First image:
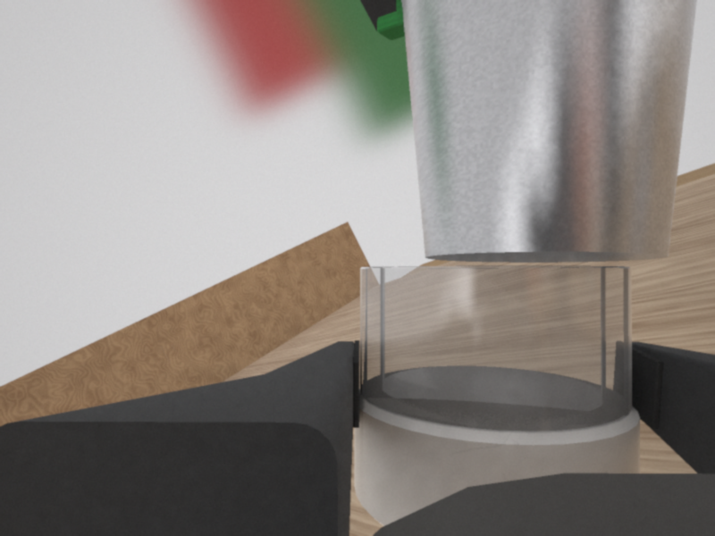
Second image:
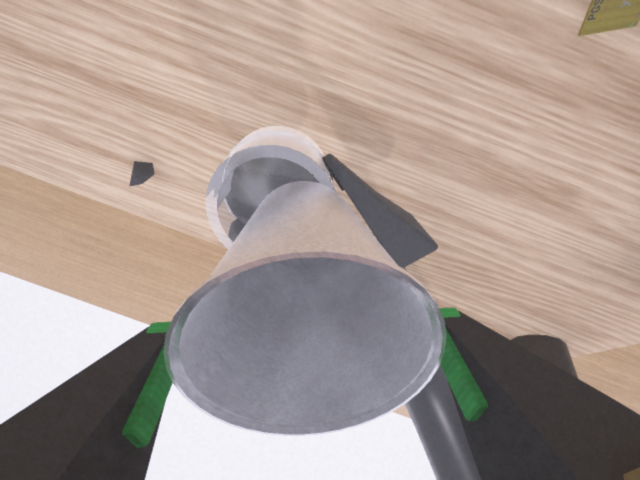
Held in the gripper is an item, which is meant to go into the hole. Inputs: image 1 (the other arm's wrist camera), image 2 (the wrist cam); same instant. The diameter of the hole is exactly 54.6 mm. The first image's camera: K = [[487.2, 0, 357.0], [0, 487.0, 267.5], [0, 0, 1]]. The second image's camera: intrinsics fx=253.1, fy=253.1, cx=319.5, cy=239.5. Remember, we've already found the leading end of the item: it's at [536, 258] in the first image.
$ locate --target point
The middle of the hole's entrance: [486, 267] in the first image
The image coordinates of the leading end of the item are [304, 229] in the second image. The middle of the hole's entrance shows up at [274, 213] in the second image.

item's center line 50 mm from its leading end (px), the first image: [537, 39]
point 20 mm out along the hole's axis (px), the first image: [486, 189]
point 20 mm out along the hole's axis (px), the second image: [270, 232]
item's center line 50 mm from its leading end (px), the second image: [307, 295]
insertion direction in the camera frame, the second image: [-0.08, -0.50, 0.86]
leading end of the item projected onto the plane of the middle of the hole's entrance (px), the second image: [304, 227]
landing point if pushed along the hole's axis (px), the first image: [536, 266]

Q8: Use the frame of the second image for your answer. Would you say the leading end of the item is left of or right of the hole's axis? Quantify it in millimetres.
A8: right, 16 mm

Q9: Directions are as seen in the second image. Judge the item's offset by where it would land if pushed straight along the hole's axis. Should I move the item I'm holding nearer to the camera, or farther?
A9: I should move it nearer.

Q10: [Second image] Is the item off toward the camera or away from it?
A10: away

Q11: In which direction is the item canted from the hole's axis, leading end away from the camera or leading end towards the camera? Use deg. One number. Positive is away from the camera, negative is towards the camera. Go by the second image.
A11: 1
